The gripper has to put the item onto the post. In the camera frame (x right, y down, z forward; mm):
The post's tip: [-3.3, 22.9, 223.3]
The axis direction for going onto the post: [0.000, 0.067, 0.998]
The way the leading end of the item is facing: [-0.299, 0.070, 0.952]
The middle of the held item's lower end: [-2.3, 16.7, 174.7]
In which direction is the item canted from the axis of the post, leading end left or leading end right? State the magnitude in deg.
left, 17°
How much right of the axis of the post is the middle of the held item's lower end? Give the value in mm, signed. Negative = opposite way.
1
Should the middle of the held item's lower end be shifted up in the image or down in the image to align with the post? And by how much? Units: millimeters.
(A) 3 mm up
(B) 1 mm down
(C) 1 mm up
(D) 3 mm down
D
